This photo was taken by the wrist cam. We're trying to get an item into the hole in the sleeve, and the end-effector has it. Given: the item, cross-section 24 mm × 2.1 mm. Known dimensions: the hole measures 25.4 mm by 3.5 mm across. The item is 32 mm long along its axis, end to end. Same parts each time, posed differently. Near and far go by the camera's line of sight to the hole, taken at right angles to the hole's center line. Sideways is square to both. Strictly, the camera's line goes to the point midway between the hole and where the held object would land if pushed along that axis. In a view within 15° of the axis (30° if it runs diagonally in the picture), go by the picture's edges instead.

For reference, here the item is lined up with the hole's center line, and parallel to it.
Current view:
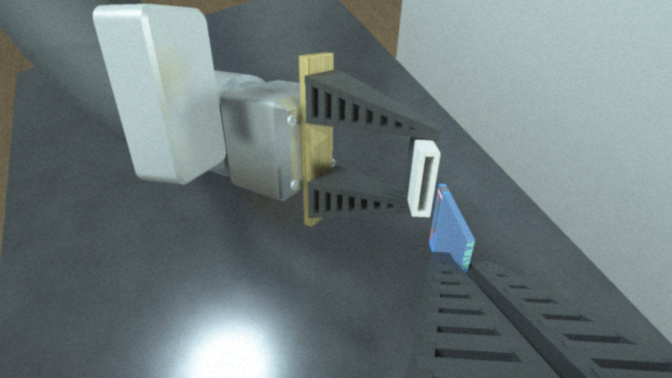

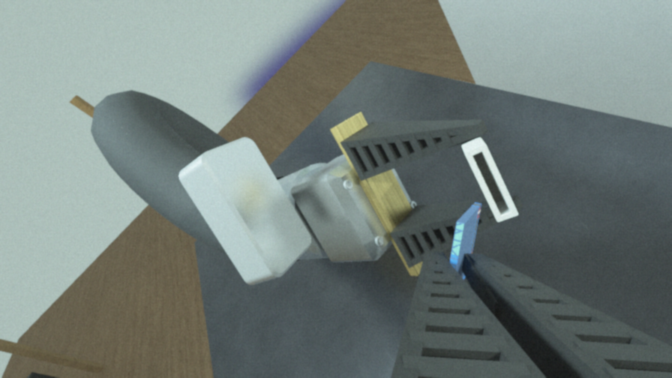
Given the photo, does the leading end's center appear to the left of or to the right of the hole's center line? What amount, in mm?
12.0 mm left
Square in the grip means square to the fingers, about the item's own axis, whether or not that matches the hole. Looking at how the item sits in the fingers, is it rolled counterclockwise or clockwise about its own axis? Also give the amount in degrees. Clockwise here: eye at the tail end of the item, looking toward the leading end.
4 degrees clockwise
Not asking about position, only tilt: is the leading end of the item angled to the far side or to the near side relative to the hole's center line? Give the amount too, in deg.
16 degrees to the far side
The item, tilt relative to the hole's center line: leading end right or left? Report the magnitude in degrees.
10 degrees right
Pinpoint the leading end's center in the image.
(472, 236)
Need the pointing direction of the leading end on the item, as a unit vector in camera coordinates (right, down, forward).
[0.51, -0.12, 0.85]
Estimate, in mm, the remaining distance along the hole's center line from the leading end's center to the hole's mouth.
13.2 mm

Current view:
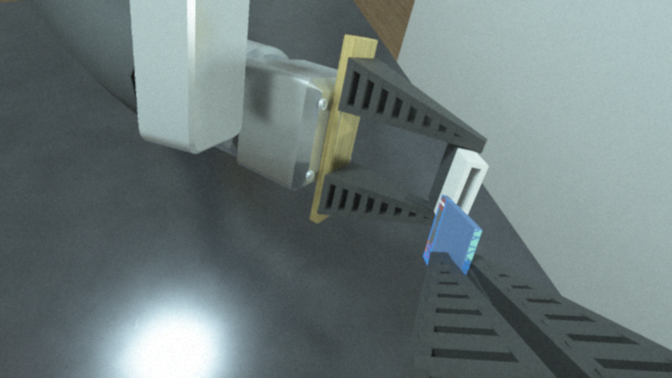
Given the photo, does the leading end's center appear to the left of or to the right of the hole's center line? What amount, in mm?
13.4 mm left
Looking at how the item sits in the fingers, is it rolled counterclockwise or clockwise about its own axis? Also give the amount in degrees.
10 degrees clockwise
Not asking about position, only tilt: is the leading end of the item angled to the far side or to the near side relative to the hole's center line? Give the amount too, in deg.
9 degrees to the far side
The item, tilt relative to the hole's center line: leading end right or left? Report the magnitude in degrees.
6 degrees left
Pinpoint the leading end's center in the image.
(435, 226)
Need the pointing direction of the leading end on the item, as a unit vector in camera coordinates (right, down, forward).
[0.05, -0.25, 0.97]
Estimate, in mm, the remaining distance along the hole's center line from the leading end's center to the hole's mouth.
11.1 mm

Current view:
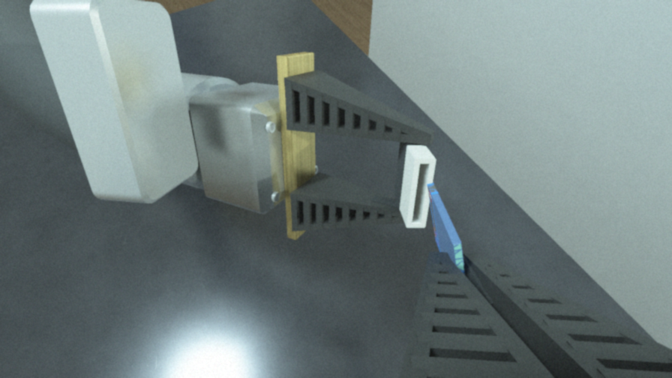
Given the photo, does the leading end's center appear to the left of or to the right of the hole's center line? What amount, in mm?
1.4 mm right
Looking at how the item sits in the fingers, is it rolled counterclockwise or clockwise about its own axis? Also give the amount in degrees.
16 degrees counterclockwise
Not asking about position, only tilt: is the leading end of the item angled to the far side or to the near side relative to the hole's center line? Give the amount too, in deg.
0 degrees
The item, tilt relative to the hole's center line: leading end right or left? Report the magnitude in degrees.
4 degrees right
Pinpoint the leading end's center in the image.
(434, 212)
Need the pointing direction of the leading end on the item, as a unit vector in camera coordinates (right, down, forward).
[0.04, -0.48, 0.88]
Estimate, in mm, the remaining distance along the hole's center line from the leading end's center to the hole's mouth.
12.2 mm

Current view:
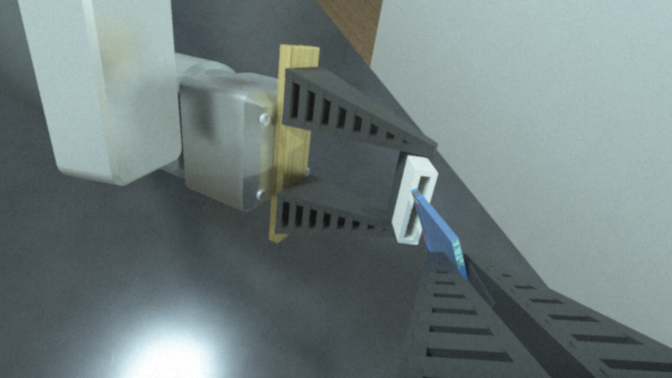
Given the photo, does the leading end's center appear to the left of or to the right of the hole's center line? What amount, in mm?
0.2 mm right
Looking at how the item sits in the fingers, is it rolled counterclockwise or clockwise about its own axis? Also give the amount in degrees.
21 degrees counterclockwise
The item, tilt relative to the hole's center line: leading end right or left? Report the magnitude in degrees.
6 degrees left
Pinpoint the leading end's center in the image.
(421, 217)
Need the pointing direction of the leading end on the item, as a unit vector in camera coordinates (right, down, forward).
[-0.11, -0.39, 0.91]
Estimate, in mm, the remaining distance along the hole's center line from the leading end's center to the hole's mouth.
2.4 mm

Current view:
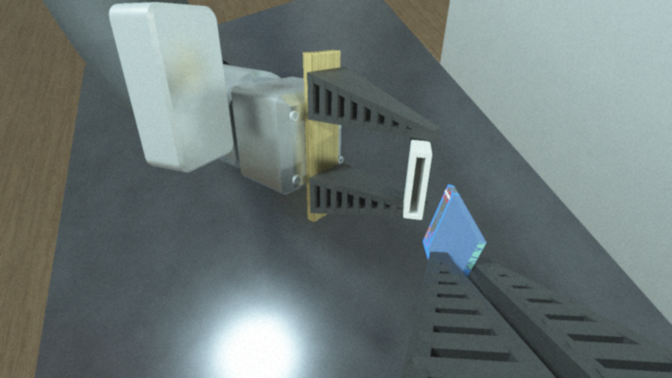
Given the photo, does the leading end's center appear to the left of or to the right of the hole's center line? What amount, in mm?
6.6 mm right
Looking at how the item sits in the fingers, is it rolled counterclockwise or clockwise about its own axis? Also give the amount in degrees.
13 degrees clockwise
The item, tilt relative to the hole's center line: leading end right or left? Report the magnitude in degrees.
8 degrees left
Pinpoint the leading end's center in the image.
(437, 214)
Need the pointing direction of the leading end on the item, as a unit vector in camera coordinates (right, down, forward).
[0.06, -0.45, 0.89]
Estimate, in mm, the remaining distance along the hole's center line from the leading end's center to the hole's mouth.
18.4 mm

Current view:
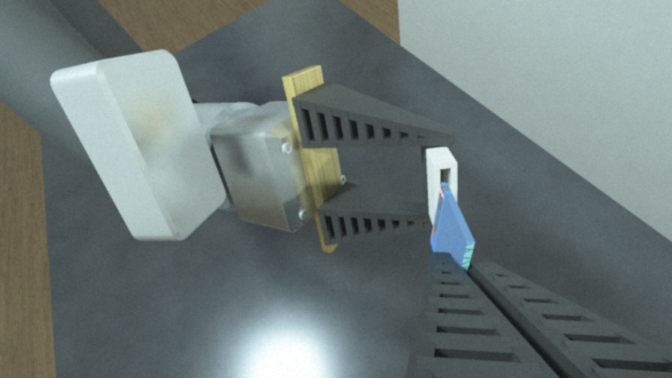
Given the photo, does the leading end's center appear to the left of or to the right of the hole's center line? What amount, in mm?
4.0 mm left
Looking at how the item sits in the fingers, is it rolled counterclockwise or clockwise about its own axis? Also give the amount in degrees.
0 degrees
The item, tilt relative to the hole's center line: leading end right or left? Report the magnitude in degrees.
1 degree right
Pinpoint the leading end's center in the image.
(438, 212)
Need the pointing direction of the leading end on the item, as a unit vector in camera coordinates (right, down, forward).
[0.08, -0.48, 0.88]
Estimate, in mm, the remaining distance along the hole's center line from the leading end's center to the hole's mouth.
3.8 mm

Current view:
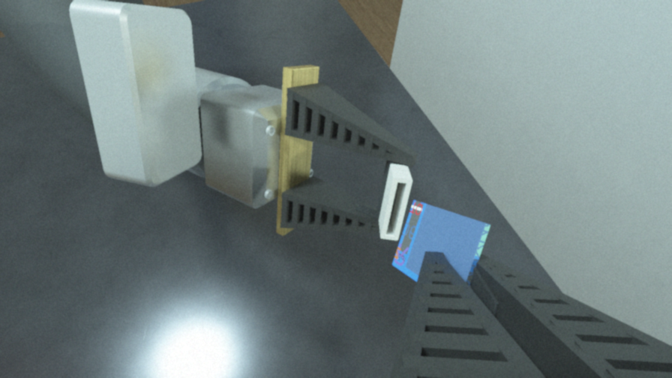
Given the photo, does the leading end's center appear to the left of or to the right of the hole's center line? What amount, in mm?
1.7 mm right
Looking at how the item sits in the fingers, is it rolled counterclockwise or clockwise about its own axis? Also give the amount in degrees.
18 degrees clockwise
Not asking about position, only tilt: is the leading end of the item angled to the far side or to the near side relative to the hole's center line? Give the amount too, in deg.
10 degrees to the far side
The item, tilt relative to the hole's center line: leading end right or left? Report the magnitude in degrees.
29 degrees left
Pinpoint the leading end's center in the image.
(404, 232)
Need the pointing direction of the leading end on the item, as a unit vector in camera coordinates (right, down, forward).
[-0.38, -0.16, 0.91]
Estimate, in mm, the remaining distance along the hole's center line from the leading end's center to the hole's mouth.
21.6 mm
